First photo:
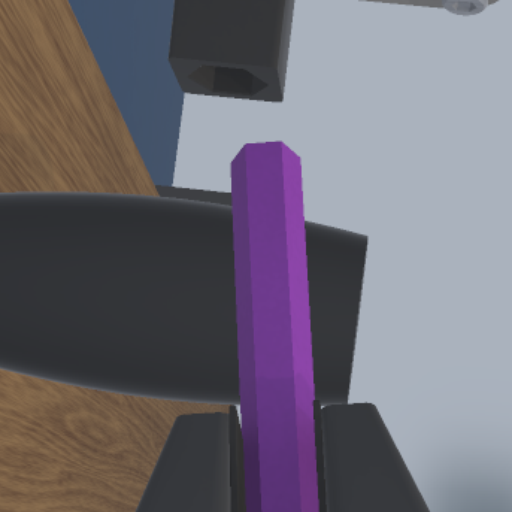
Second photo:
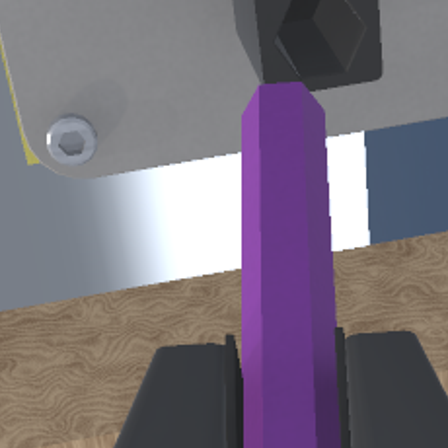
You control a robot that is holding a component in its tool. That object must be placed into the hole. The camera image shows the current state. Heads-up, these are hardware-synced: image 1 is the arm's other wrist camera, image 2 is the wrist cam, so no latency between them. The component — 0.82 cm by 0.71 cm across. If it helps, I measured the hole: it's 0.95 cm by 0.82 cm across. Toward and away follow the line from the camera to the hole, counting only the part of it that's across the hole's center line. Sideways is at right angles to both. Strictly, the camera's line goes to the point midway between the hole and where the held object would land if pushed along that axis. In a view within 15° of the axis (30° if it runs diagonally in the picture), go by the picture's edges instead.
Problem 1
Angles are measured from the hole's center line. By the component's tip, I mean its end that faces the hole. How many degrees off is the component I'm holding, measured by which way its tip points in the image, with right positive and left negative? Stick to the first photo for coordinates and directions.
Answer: -8°

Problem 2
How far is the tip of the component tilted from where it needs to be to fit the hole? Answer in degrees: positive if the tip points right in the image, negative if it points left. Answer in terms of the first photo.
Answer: -8°

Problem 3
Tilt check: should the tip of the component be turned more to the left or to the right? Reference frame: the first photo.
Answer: right

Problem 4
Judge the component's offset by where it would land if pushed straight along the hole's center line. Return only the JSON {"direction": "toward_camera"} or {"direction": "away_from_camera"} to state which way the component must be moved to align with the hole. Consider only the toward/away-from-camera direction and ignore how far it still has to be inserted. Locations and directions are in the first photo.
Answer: {"direction": "away_from_camera"}

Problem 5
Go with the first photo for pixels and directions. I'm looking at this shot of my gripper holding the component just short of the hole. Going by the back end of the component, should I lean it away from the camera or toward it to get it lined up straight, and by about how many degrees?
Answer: Away from the camera, 18°

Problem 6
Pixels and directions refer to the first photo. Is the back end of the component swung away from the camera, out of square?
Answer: No

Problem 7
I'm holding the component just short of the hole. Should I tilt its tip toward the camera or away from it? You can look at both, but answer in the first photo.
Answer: Toward the camera.

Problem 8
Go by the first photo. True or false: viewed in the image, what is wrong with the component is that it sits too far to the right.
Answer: True

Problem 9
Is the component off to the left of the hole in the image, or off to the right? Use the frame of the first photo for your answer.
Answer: It's off to the right.
